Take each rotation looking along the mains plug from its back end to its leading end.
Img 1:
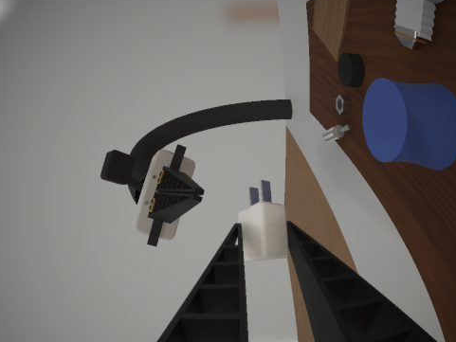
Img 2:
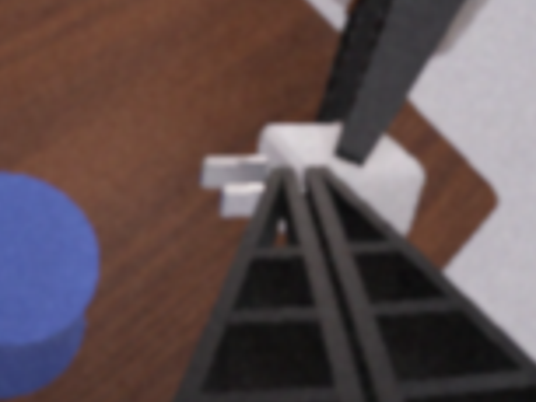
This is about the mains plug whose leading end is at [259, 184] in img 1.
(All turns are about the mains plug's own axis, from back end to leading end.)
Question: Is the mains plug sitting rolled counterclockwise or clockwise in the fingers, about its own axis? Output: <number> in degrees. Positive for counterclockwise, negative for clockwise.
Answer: -30

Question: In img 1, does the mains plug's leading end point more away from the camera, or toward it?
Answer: away
